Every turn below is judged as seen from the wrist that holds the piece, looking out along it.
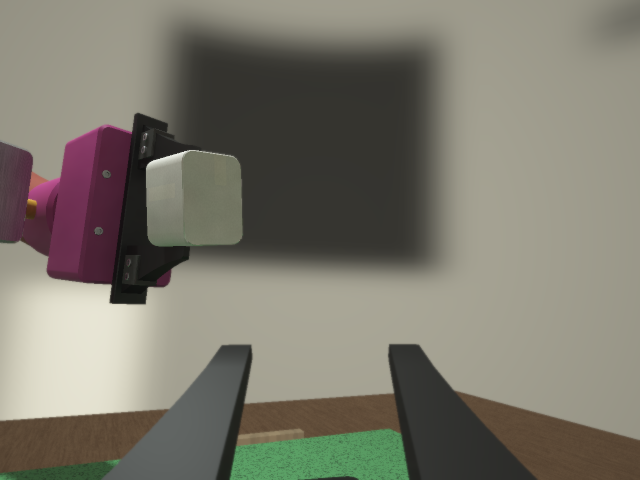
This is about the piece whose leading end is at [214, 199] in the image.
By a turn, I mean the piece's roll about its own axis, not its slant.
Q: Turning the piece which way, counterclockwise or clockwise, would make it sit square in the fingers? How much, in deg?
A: counterclockwise, 9°

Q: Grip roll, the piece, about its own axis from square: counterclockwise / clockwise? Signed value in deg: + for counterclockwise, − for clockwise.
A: -9
